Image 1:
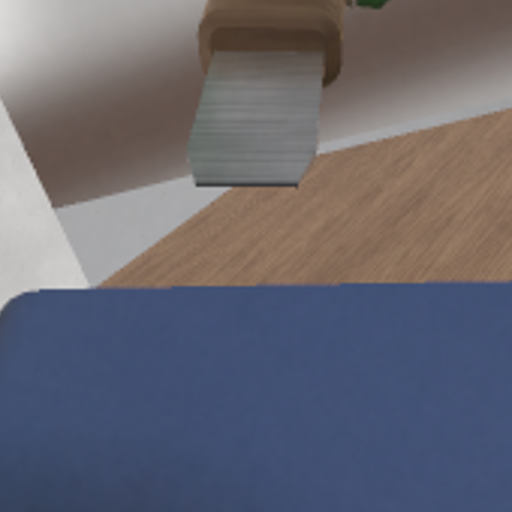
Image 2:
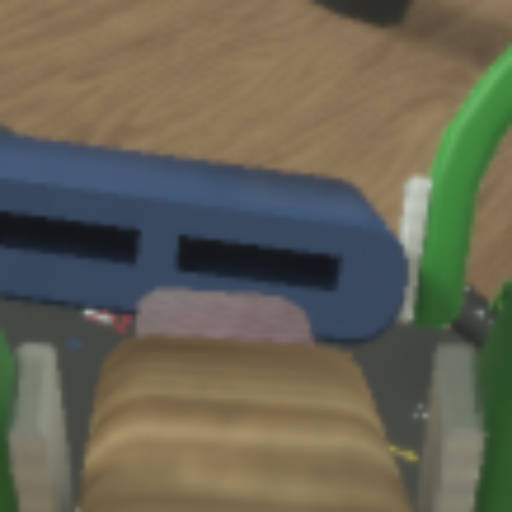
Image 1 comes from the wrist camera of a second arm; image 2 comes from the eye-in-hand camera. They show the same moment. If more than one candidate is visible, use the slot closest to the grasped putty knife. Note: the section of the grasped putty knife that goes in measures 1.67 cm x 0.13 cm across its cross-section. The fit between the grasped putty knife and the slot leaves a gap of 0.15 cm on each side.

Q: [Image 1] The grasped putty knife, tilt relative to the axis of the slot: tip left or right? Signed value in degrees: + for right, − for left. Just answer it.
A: +1

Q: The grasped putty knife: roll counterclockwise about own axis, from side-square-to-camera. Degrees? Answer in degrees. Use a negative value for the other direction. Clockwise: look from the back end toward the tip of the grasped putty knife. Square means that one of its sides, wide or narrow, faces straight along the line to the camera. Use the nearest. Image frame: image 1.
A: -13

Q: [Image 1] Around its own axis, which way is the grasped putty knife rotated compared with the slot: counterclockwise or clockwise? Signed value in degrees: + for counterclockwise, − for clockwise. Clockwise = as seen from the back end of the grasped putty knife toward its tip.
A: +3

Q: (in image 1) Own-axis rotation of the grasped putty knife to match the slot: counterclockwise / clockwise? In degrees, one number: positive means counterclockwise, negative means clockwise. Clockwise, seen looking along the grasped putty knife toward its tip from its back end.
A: -3

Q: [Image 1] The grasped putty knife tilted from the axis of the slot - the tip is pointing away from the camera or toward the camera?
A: Toward

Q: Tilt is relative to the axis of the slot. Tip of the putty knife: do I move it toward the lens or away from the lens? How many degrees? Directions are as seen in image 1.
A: Away from the lens, 4°

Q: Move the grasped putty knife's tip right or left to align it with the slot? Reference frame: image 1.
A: Left

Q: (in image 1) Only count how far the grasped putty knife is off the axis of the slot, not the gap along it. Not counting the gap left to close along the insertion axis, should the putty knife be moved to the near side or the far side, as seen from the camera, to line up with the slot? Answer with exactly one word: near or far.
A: far

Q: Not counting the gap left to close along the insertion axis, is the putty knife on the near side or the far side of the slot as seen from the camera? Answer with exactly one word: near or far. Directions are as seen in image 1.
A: near
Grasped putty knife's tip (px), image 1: (246, 184)
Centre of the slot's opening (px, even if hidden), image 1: (173, 333)
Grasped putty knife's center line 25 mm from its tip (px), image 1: (261, 98)
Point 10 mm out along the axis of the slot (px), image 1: (187, 276)
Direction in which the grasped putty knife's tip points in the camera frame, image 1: [0.02, 0.65, -0.76]
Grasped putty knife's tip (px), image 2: (219, 295)
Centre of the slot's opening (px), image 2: (258, 263)
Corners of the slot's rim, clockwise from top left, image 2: (179, 234), (342, 256), (336, 292), (174, 270)
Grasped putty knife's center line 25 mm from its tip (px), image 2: (225, 357)
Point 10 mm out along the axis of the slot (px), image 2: (259, 275)
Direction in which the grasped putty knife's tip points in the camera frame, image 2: [0.00, -0.35, 0.93]
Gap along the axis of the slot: 0.0286 m
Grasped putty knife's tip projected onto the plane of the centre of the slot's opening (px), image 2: (221, 258)
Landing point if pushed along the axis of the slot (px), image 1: (215, 332)
